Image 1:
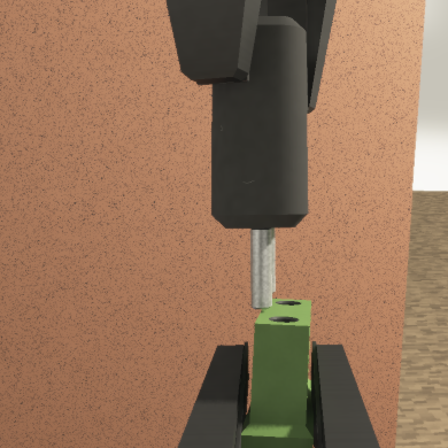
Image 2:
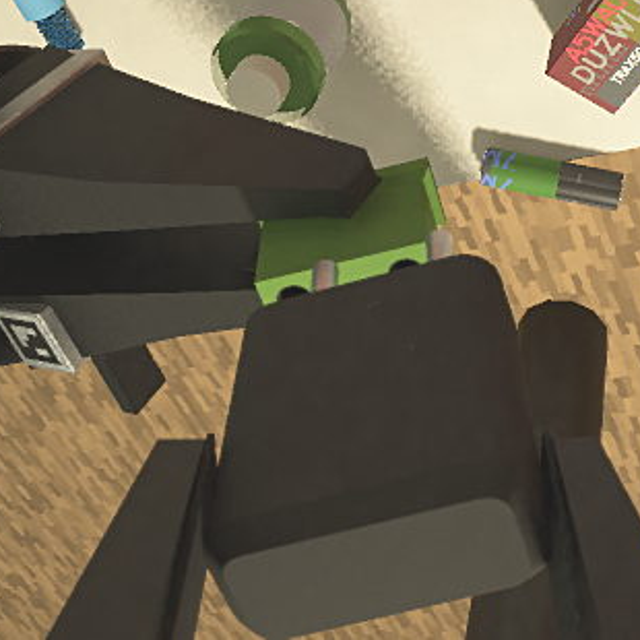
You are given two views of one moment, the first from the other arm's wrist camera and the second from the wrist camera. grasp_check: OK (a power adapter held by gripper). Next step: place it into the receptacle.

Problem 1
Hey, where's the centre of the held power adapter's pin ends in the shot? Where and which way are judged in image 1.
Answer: (264, 300)

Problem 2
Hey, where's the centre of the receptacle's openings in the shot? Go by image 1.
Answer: (286, 310)

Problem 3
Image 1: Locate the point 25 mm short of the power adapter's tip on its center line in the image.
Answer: (263, 187)

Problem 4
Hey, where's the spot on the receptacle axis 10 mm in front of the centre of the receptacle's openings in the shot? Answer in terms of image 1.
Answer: (288, 262)

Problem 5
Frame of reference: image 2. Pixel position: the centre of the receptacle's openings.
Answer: (349, 286)

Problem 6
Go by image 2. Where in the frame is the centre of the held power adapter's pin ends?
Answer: (382, 254)

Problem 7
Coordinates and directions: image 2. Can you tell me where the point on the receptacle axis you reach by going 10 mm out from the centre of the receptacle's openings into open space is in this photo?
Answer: (349, 327)

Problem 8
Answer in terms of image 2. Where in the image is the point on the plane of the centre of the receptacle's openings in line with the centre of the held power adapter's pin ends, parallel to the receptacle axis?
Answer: (382, 251)

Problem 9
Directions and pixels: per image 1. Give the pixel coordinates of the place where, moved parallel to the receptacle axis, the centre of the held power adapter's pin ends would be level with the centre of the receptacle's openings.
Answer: (263, 303)

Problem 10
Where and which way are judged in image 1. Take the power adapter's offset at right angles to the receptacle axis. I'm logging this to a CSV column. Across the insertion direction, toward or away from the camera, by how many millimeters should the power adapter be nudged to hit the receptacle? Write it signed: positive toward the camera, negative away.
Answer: 7.3

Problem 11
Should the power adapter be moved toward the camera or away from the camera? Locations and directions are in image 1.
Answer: toward the camera

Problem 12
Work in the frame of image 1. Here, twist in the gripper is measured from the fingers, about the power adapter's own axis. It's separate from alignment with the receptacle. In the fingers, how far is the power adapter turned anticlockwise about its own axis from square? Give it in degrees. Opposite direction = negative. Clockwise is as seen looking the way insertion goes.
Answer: 18

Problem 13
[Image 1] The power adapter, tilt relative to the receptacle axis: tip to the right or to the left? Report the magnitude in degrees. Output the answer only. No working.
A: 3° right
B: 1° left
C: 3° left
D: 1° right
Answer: A

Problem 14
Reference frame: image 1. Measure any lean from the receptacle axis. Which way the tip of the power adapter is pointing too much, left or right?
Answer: It points too much to the right.

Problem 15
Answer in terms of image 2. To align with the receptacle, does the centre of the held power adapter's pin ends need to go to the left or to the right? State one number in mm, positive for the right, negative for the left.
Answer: -5.2
